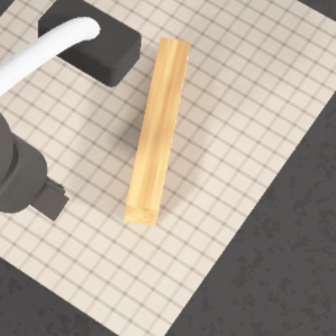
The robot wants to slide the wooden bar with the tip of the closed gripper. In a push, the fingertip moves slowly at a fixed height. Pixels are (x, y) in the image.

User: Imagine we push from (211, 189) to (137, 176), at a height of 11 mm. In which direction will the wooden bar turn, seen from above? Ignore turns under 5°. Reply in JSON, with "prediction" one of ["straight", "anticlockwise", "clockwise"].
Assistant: {"prediction": "clockwise"}
